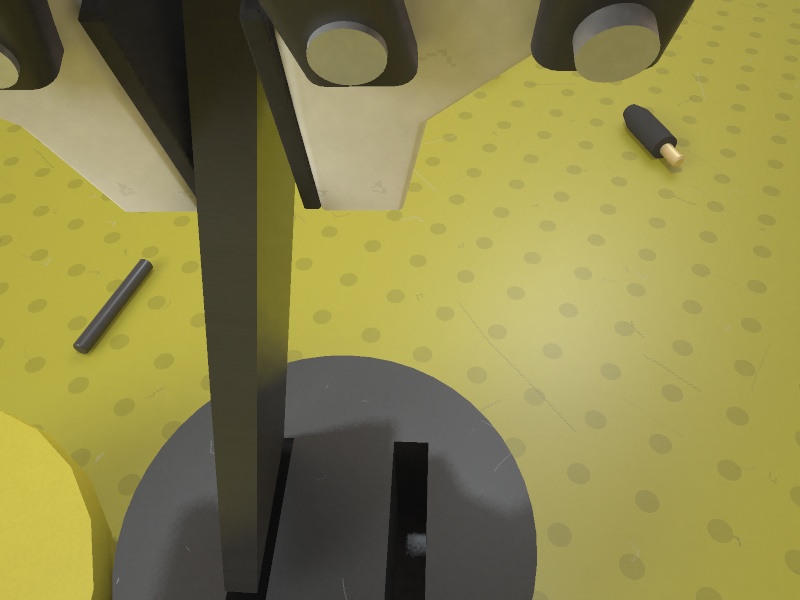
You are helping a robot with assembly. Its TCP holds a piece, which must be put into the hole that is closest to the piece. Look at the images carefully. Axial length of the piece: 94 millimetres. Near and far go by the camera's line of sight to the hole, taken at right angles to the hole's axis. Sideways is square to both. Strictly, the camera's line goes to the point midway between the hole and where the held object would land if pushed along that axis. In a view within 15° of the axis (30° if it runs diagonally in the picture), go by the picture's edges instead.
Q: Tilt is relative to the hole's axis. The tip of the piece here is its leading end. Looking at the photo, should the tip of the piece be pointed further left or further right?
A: It should be pointed further right.
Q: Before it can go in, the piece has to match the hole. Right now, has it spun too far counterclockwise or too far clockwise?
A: counterclockwise
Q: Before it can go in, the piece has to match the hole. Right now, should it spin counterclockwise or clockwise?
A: clockwise
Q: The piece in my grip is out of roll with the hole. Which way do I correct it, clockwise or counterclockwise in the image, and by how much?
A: Clockwise, by 2.3°.
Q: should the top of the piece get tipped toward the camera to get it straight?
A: yes
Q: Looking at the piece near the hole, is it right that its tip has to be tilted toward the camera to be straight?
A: No
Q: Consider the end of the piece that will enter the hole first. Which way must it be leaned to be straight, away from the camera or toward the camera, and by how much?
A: Away from the camera, 2.9°
